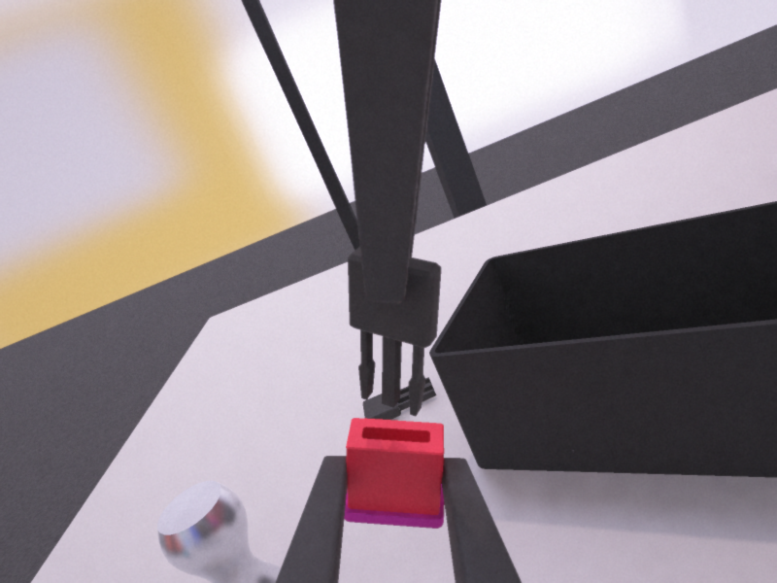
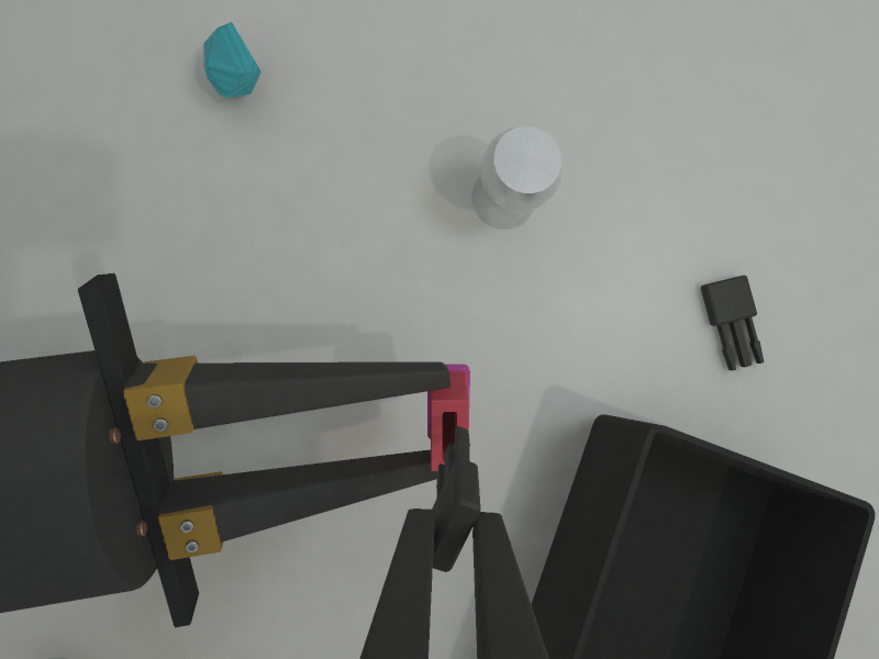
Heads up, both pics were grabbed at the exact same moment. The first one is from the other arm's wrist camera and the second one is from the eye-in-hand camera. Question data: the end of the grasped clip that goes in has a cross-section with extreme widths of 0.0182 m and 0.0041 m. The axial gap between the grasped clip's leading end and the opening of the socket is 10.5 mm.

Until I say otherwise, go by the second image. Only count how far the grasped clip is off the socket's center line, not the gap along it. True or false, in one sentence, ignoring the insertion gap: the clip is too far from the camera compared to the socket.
False, it is not too far from the camera.
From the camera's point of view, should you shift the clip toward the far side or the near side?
The far side
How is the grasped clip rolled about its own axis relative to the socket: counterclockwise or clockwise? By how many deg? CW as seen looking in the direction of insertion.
Clockwise, 21°
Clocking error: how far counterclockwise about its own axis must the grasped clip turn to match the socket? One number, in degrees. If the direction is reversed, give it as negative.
21
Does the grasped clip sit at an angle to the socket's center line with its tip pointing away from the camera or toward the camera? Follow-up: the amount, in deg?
0°
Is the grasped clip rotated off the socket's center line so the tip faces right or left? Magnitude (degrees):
Right, 1°
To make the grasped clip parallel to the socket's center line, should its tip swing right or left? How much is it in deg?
Left, 1°
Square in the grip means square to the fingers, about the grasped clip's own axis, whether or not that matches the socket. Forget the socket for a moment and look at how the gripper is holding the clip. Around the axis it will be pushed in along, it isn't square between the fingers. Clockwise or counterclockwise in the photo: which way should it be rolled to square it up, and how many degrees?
counterclockwise, 19 degrees
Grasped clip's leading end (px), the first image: (390, 402)
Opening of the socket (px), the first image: (396, 434)
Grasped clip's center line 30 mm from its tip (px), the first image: (392, 308)
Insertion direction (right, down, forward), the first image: [-0.01, 0.88, 0.47]
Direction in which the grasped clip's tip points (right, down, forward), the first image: [-0.01, 0.87, 0.49]
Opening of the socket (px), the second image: (449, 437)
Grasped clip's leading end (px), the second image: (453, 449)
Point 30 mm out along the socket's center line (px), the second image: (451, 489)
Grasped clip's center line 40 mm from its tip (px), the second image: (452, 529)
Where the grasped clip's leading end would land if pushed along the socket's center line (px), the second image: (452, 432)
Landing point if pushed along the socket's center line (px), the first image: (390, 431)
